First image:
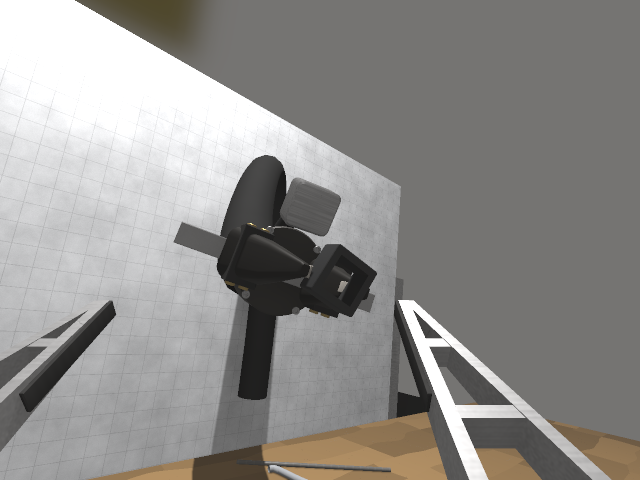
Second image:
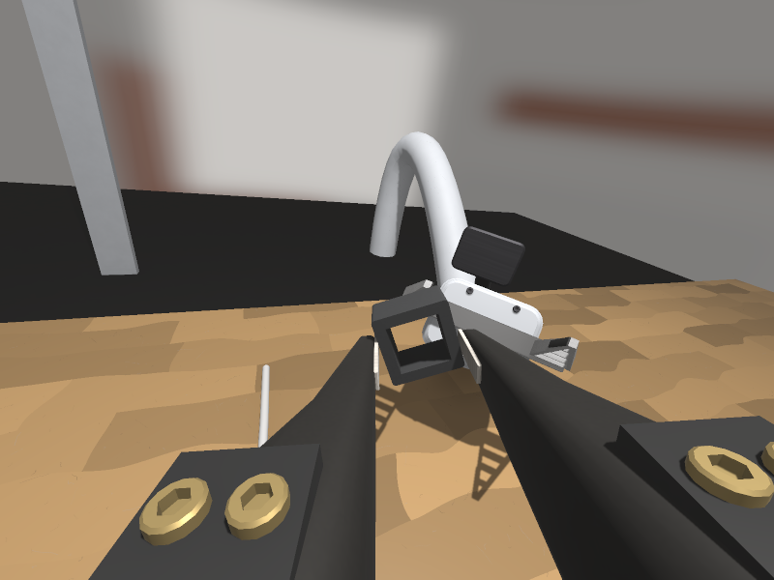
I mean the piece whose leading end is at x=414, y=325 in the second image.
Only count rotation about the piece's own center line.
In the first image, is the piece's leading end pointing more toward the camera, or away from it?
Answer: toward
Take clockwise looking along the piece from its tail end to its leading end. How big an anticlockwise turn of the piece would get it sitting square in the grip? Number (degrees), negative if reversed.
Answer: -14
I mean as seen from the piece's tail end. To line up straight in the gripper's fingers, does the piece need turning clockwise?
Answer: yes
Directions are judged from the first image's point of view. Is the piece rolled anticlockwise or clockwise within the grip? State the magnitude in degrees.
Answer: clockwise, 14 deg
